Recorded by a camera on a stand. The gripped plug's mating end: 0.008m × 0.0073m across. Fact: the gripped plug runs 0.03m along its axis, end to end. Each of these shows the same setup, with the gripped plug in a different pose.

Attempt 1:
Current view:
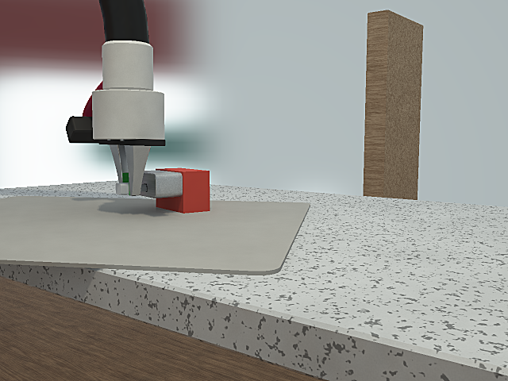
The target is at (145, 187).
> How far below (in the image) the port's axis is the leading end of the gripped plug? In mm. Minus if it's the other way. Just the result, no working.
0.0
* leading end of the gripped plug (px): (145, 187)
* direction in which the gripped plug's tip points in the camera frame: [0.81, -0.05, 0.59]

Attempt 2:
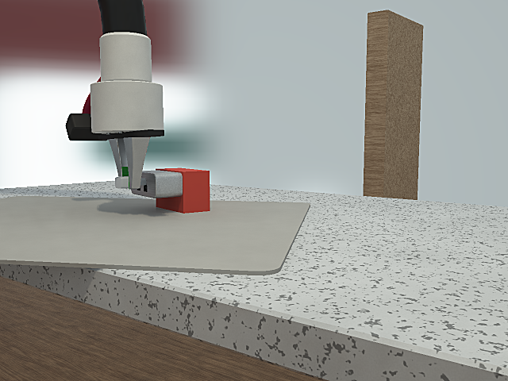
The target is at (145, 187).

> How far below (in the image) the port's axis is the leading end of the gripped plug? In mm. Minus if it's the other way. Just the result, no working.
-6.7
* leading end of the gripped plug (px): (144, 181)
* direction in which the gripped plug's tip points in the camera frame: [0.77, -0.06, 0.63]

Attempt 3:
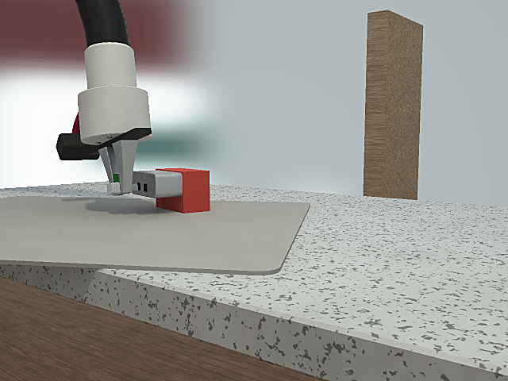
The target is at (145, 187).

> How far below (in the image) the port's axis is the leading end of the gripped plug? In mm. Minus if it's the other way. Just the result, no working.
-0.8
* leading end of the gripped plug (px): (136, 187)
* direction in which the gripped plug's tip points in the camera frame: [0.81, -0.05, 0.59]

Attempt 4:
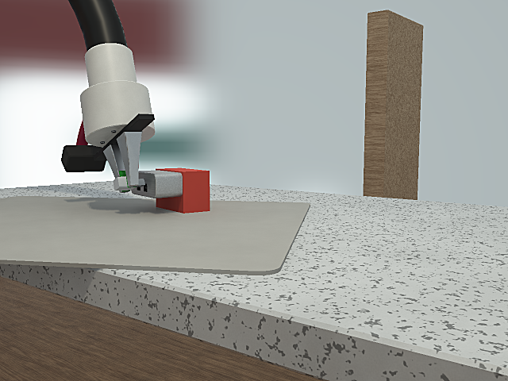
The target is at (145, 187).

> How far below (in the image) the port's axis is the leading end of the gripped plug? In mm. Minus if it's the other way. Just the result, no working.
-5.5
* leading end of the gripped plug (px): (143, 182)
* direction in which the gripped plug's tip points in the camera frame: [0.81, -0.05, 0.59]

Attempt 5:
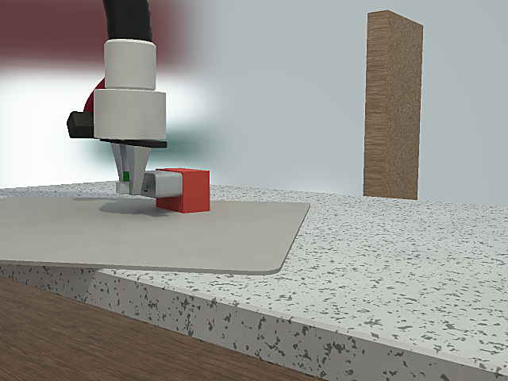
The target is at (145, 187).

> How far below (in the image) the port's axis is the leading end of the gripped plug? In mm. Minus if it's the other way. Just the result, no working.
-1.0
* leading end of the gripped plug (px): (145, 186)
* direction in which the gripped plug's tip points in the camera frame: [0.81, -0.05, 0.59]

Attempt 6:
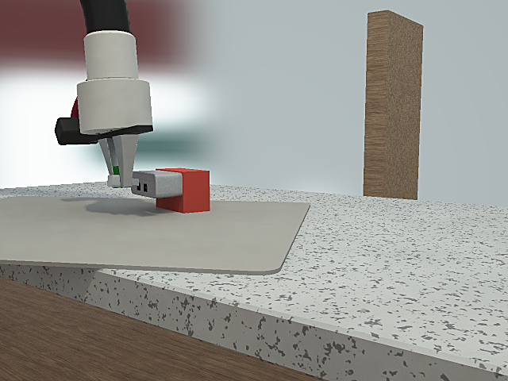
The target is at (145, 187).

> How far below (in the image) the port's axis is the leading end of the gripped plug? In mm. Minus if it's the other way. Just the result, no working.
-6.2
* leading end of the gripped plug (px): (137, 182)
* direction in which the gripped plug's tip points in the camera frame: [0.80, 0.04, 0.59]

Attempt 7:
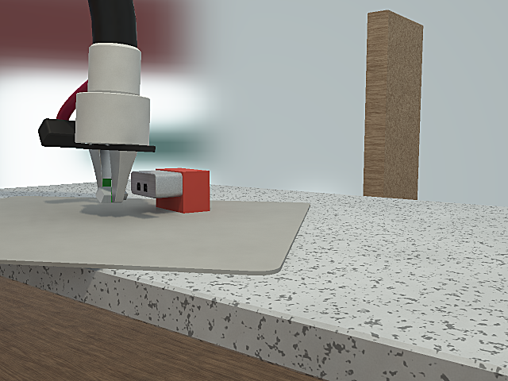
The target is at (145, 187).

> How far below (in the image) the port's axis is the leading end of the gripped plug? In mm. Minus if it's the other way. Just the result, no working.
+6.5
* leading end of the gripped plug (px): (125, 195)
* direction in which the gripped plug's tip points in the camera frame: [0.68, 0.01, 0.73]

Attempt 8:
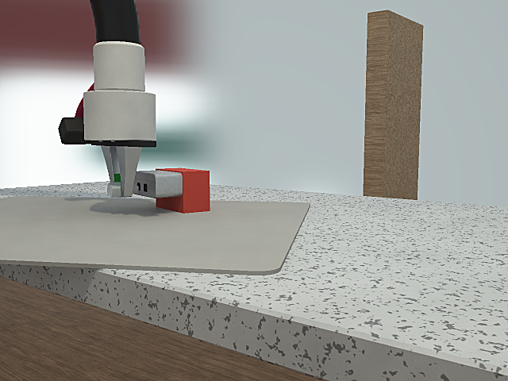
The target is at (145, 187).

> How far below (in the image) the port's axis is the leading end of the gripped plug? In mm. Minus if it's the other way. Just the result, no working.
+0.6
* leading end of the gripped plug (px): (137, 188)
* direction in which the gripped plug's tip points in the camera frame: [0.81, -0.05, 0.59]
